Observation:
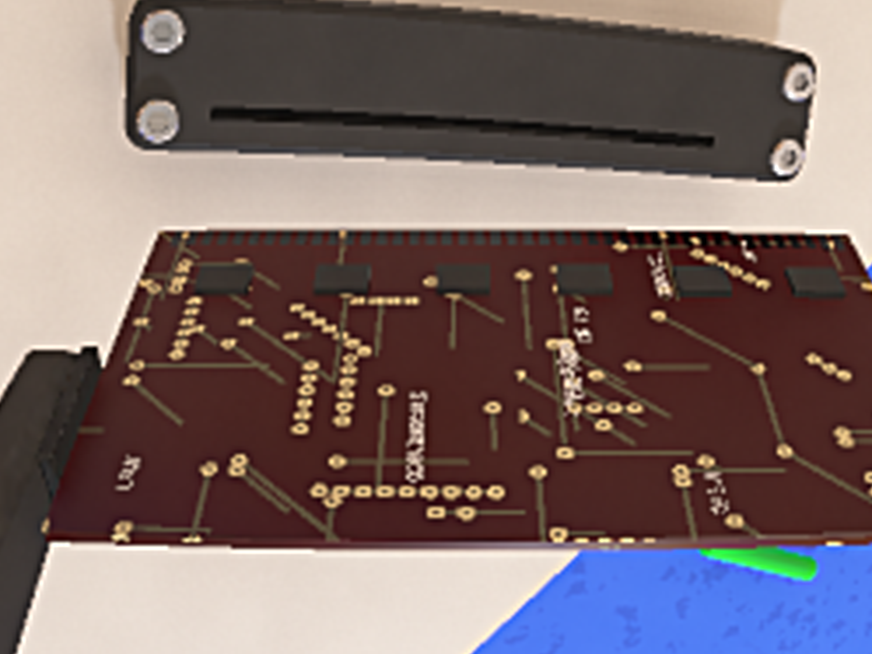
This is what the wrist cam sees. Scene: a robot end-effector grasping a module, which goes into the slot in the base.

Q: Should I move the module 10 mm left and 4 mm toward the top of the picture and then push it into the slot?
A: No. That move goes the wrong way. Tilt the module's rear end 14 degrees right and 15 degrees toward the top of the picture, pivoting on its leading end. Turn it 8 degrees clockwise, as seen from its rear end. Shift the module 10 mm right and 4 mm toward the top of the picture. Then push it straight in.
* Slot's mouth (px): (477, 125)
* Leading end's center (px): (507, 233)
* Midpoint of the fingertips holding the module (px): (516, 382)
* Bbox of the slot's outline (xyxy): [220, 106, 707, 148]
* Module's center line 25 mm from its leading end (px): (515, 352)
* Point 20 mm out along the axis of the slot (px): (512, 147)
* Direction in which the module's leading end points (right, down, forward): [0.01, -0.60, 0.80]
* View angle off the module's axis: 31 degrees
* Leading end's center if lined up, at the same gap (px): (586, 195)
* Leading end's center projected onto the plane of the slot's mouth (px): (418, 153)
